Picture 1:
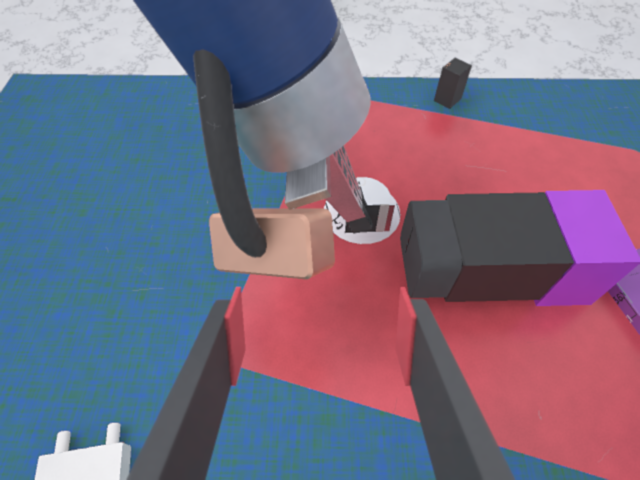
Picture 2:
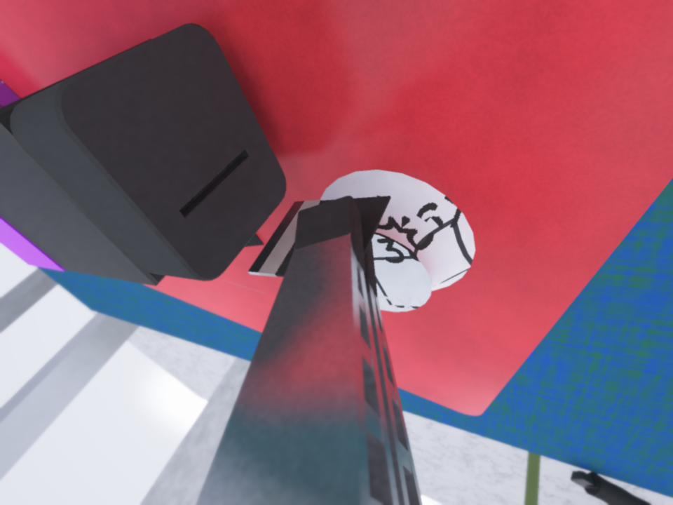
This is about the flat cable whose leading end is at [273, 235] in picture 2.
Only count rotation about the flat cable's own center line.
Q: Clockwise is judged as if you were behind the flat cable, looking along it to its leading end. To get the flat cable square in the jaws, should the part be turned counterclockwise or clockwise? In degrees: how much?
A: 0°
